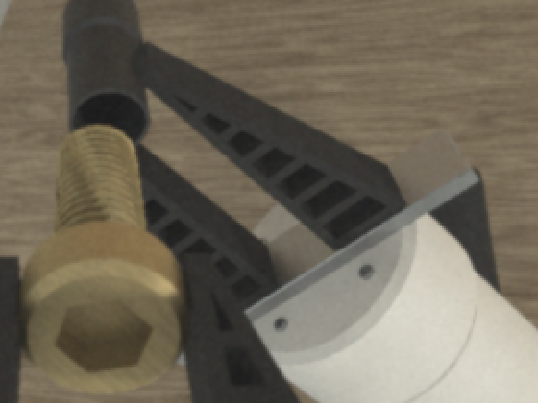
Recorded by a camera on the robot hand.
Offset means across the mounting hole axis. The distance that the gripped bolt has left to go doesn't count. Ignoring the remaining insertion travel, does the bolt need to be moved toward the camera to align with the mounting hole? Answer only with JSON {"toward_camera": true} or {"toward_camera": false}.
{"toward_camera": false}

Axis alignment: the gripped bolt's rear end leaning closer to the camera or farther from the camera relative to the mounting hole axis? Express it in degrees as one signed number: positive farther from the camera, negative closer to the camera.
-9

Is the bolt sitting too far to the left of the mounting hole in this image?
Yes

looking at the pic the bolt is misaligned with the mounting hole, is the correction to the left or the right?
to the right
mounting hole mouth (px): (109, 122)
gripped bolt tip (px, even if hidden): (97, 158)
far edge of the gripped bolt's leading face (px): (99, 189)
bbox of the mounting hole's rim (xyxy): [73, 92, 145, 151]
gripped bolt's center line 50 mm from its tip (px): (101, 288)
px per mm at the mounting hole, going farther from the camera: 2.8
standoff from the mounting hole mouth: 28.0 mm
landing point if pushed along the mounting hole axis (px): (93, 94)
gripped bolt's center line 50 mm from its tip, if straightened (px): (106, 318)
